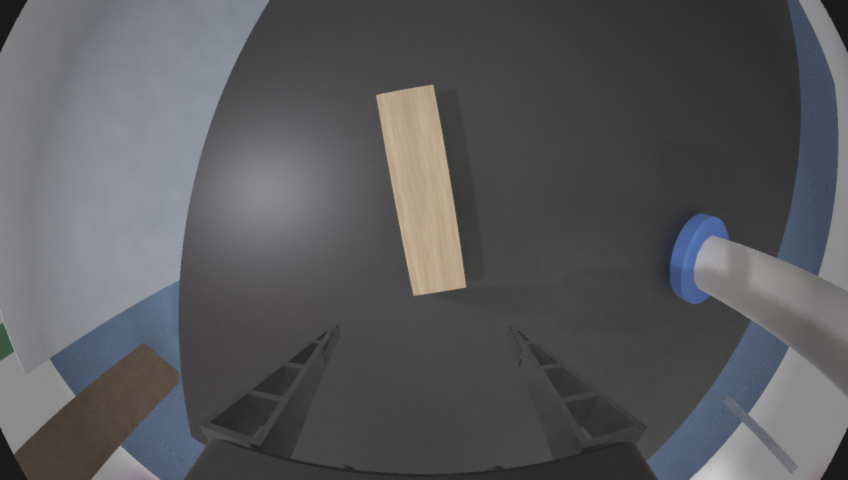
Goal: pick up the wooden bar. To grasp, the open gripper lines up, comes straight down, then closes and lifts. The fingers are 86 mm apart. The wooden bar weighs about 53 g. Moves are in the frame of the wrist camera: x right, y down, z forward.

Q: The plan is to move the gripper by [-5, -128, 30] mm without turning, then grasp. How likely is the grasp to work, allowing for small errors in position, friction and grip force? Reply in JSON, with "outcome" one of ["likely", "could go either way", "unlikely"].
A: {"outcome": "likely"}

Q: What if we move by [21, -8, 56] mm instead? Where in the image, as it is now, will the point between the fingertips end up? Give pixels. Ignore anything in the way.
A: [453, 296]

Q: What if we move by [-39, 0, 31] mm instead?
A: [360, 315]

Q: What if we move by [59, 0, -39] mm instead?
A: [568, 354]

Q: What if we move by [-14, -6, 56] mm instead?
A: [403, 298]

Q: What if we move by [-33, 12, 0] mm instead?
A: [359, 352]

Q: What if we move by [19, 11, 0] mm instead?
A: [460, 352]

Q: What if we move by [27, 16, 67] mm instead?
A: [459, 324]

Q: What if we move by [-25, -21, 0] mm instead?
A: [373, 292]
